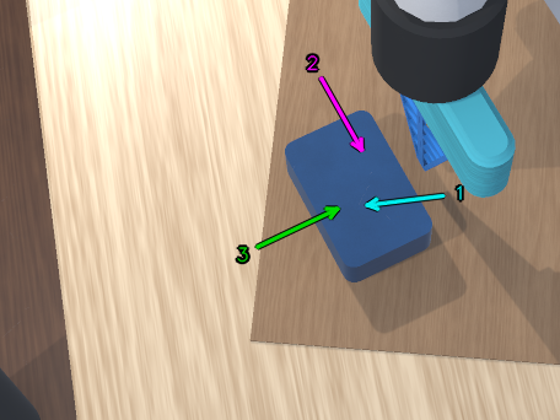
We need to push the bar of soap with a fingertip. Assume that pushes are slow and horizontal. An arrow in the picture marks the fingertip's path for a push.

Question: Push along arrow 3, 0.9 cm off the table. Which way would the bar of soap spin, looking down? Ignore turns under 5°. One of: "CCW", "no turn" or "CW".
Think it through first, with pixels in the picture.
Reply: The push goes from (257, 246) to (337, 208).
In the picture, it goes mostly right.
The center of mass is at (357, 195).
The push's line passes through the center of mass.
Pushing right, through the center of mass, slides it with almost no turn.
Answer: no turn
